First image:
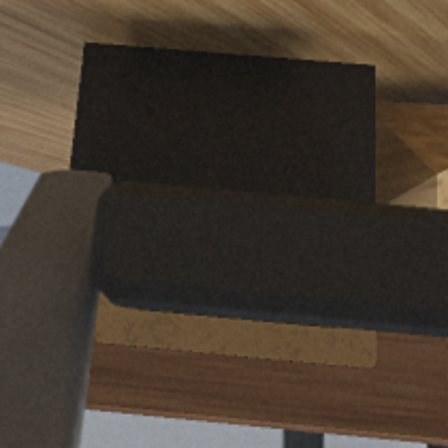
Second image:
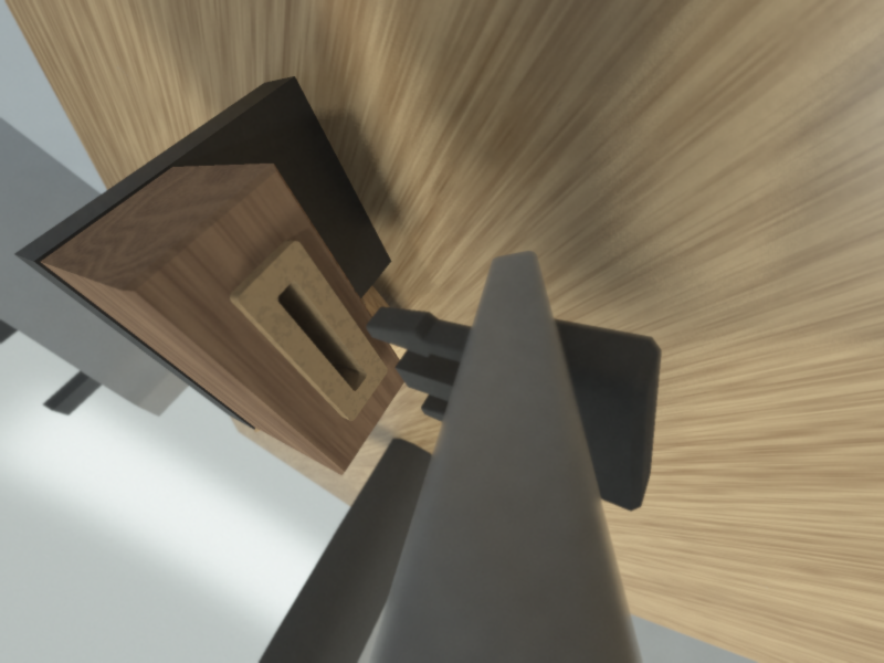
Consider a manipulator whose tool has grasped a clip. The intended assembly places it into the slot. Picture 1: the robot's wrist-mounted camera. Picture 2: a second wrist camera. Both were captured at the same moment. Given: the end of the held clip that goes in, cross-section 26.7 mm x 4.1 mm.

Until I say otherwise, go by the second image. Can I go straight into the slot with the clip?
Yes. It's lined up and straight, so push it straight in.
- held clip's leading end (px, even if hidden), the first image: [258, 293]
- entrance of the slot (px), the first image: [236, 301]
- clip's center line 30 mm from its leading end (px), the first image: [330, 265]
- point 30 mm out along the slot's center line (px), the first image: [278, 285]
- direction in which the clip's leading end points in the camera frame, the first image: [0.02, 0.27, 0.96]
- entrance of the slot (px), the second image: [328, 342]
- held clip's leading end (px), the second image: [406, 366]
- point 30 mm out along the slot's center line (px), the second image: [468, 386]
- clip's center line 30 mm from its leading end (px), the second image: [600, 427]
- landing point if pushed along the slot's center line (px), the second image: [328, 342]
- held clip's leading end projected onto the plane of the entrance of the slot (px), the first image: [236, 301]
